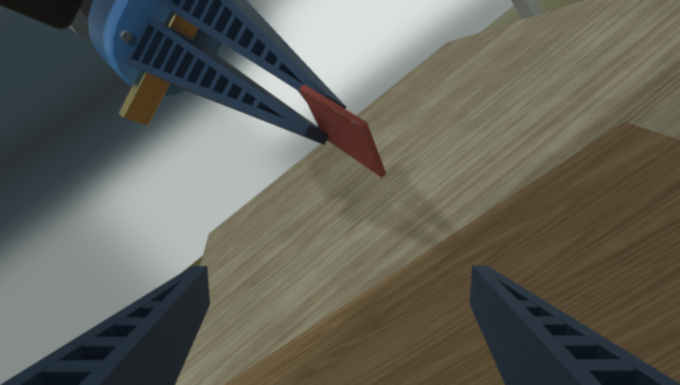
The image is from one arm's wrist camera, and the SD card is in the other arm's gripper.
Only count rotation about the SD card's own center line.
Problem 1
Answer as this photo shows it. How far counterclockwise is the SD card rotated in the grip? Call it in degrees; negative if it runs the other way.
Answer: -27
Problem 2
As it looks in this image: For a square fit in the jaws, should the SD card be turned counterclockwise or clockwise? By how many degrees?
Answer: 27 degrees counterclockwise
